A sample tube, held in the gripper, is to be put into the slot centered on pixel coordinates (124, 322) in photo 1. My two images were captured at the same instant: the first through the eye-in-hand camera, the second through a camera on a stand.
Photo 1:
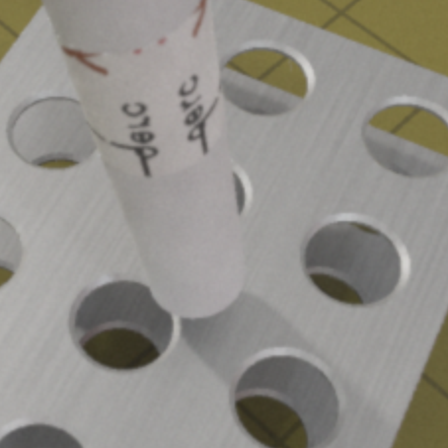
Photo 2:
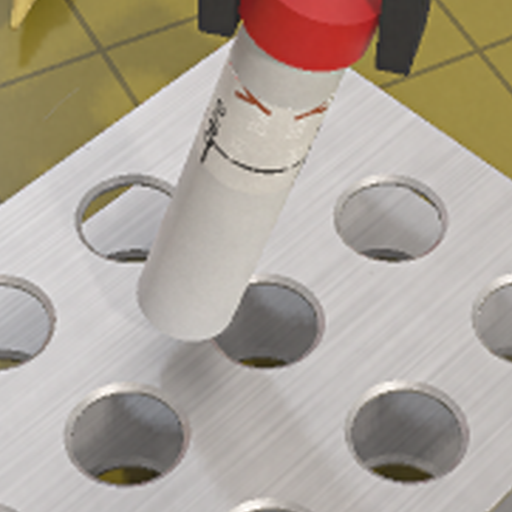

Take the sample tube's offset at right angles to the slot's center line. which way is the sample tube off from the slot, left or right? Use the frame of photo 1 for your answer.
right

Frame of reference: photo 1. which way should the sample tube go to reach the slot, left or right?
left

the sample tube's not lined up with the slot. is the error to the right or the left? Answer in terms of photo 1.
to the right

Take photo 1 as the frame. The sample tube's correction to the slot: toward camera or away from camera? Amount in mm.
Toward camera, 9.9 mm.

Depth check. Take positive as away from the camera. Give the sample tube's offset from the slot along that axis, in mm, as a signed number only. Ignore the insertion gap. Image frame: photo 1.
+9.9

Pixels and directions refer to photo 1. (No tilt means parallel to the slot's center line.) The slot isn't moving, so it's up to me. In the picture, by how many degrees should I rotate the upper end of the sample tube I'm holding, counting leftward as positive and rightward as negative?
-14°

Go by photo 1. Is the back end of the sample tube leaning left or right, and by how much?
Left, 14°
